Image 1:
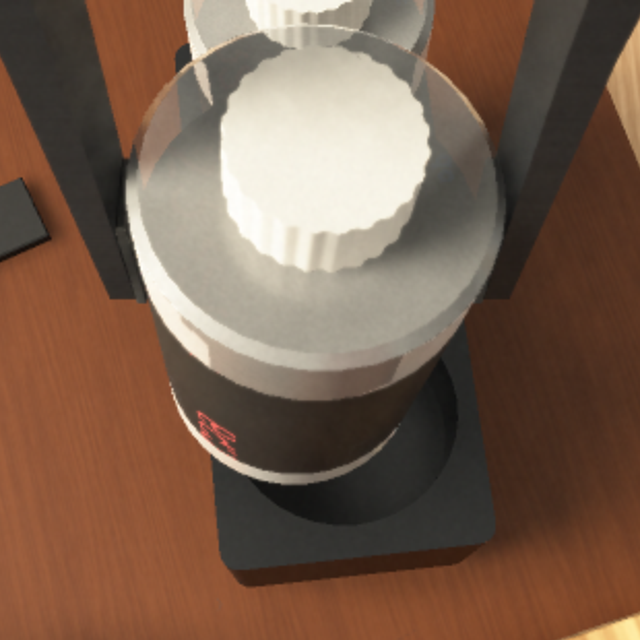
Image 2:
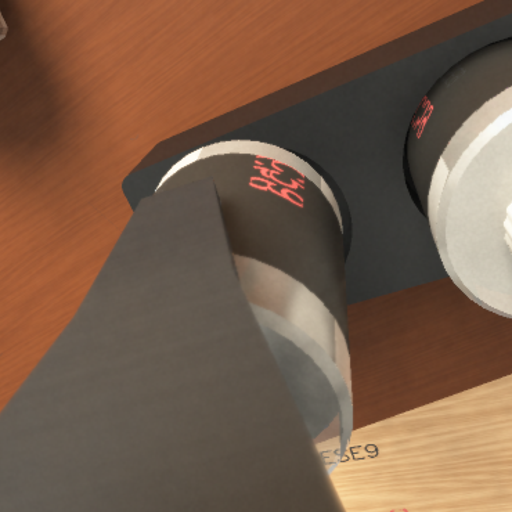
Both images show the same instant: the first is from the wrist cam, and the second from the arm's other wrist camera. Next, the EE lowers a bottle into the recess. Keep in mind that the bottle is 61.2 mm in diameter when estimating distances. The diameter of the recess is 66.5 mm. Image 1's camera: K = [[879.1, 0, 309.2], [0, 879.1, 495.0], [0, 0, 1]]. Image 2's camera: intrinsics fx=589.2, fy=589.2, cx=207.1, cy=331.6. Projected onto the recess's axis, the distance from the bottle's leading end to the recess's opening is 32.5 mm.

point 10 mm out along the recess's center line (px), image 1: (343, 401)
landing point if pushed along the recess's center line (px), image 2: (255, 199)
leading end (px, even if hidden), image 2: (243, 234)

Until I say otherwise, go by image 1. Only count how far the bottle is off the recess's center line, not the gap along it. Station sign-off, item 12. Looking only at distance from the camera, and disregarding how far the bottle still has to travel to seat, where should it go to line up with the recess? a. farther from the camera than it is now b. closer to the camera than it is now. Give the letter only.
b

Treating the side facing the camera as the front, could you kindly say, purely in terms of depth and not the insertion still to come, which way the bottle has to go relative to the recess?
Toward the front
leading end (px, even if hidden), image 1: (292, 367)
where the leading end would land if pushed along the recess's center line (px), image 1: (294, 406)
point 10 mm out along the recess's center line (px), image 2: (258, 245)
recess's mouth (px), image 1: (342, 411)
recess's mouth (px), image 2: (261, 235)
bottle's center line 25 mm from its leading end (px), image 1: (297, 329)

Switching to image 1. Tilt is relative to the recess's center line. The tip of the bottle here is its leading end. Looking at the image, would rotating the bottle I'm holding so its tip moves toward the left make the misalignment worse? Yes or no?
Yes

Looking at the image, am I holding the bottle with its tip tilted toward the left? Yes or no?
Yes
